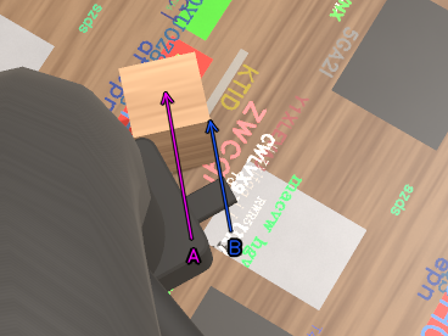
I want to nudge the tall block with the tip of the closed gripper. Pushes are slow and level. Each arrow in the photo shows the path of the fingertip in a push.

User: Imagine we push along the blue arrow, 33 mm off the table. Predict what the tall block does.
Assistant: It slides, and turns counterclockwise by about 15° (seen from above).
